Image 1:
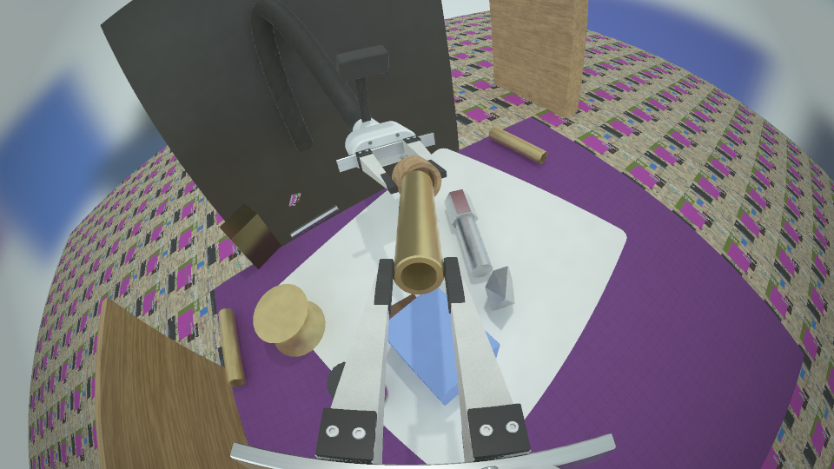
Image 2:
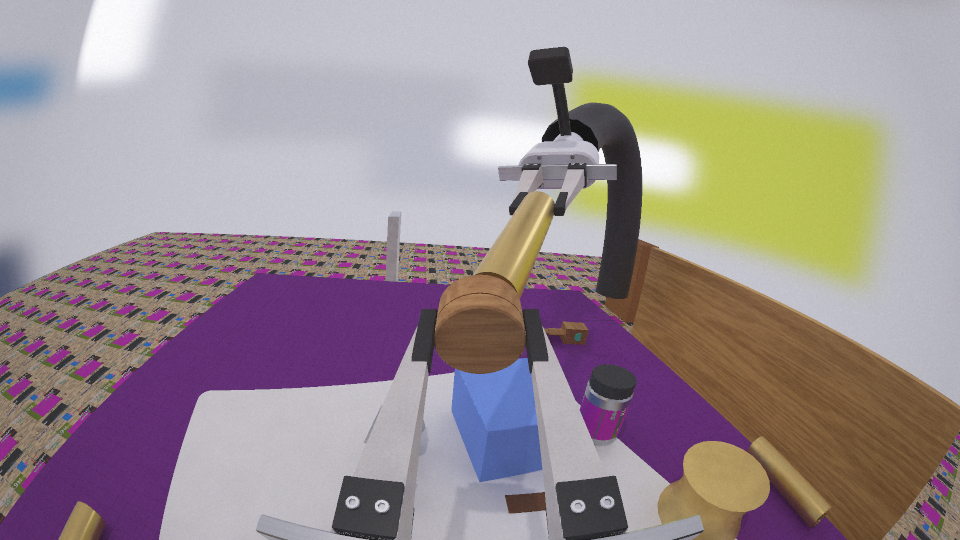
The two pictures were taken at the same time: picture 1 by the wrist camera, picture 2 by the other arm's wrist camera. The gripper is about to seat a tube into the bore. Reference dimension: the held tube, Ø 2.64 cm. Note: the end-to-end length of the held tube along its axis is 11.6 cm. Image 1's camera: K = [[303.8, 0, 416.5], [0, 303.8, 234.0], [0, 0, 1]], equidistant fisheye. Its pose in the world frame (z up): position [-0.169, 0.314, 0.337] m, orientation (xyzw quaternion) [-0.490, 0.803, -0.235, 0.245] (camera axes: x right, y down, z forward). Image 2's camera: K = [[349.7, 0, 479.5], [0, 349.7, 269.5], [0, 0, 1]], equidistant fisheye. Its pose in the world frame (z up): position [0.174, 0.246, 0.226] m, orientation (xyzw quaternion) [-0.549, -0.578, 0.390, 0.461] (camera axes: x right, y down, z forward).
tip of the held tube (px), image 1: (416, 185)
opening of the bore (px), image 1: (421, 184)
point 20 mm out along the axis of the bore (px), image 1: (429, 193)
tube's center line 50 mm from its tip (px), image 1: (417, 214)
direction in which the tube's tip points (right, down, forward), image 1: [-0.01, -0.54, 0.84]
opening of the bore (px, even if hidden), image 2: (479, 309)
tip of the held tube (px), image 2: (492, 295)
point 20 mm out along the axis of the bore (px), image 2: (479, 286)
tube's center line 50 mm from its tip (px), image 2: (517, 247)
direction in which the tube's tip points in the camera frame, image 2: [-0.33, 0.52, -0.79]
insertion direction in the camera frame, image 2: [0.00, 0.51, -0.86]
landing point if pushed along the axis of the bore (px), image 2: (492, 303)
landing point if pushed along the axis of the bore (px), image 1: (413, 182)
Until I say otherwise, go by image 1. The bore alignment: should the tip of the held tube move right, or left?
right
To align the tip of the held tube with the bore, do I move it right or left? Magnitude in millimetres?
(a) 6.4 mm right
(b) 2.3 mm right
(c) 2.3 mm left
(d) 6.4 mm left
a
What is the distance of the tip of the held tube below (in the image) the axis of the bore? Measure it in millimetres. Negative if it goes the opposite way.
-2.7
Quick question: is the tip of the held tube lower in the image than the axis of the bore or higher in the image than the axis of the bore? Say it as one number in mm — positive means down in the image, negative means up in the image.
-2.7
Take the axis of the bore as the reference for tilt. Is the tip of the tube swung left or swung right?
It's swung right.
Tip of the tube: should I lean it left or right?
Left.
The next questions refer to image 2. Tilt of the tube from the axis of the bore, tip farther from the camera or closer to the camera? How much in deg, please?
farther, 2°
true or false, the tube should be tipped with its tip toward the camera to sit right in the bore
true
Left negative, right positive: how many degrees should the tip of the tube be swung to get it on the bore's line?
20°
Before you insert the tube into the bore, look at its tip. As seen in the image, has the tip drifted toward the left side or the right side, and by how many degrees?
The left side, 20 degrees
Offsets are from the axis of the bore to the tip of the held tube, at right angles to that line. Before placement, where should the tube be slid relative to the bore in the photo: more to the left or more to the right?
It should be slid more to the left.
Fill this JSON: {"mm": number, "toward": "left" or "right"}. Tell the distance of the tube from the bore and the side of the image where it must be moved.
{"mm": 6.0, "toward": "left"}
